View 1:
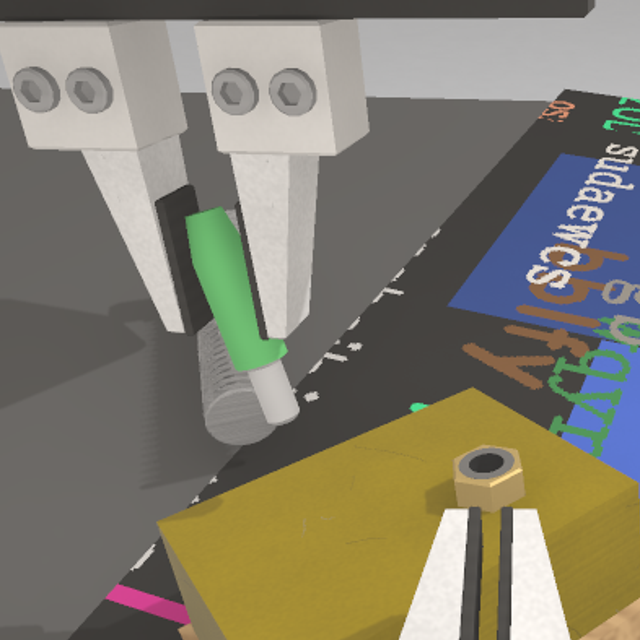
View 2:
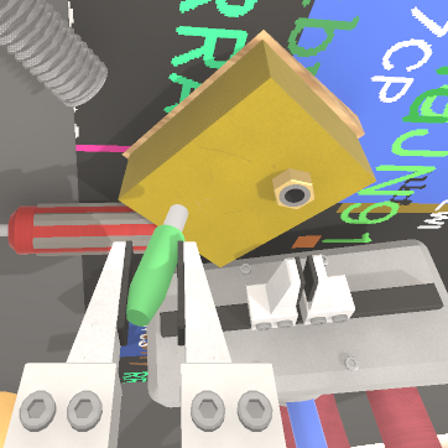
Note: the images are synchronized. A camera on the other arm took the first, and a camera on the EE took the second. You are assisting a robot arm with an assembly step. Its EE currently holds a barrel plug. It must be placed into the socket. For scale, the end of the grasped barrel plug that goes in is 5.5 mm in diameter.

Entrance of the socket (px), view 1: (486, 463)
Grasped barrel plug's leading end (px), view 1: (285, 420)
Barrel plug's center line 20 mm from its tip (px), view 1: (241, 308)
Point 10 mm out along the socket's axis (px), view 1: (479, 409)
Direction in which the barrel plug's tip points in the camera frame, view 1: [0.26, 0.92, 0.29]
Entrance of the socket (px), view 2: (294, 195)
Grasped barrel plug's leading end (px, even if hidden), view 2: (179, 210)
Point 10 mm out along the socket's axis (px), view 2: (299, 221)
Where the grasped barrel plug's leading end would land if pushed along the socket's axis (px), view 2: (181, 190)
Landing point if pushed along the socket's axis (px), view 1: (295, 461)
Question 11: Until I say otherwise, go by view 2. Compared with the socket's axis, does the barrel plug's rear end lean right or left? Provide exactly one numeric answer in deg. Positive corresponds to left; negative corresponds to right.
10
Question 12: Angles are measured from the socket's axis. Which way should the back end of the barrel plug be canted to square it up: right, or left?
It should be canted right.
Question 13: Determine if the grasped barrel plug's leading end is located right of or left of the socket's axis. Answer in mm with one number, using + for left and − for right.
33
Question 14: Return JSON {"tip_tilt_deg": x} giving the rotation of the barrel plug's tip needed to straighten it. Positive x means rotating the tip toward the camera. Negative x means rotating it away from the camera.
{"tip_tilt_deg": 6}
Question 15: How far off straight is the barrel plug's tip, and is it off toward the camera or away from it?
6°, away from the camera
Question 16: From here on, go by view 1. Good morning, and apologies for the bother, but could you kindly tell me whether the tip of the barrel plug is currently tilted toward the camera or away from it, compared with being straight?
Toward
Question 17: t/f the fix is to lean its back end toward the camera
true
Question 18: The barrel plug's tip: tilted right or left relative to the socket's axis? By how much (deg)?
8 degrees right
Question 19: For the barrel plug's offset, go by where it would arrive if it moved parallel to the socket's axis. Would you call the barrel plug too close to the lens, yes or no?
No
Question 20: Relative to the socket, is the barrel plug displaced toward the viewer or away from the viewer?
Away from the viewer
